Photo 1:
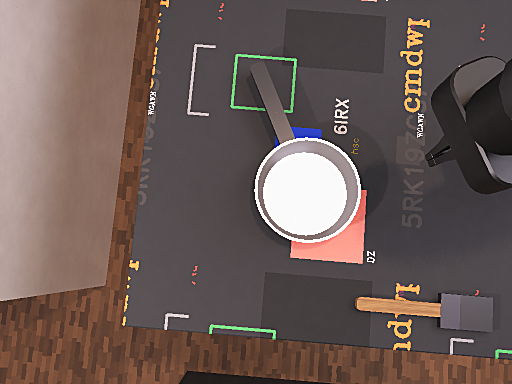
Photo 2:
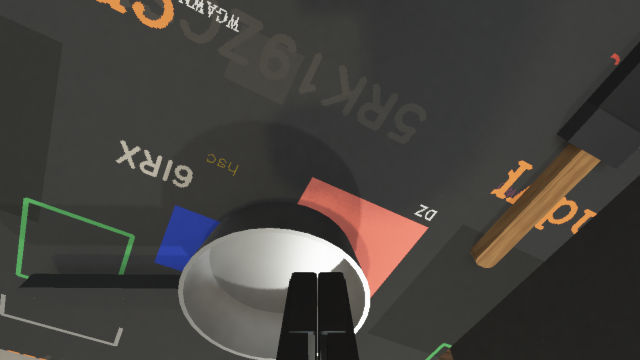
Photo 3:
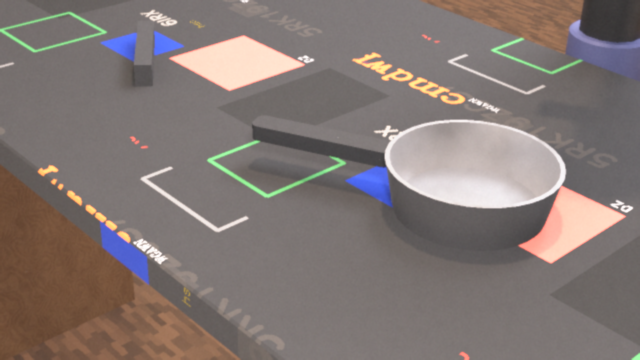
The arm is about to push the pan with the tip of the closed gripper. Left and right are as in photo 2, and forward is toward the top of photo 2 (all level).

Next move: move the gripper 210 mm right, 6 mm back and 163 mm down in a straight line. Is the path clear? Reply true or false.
false
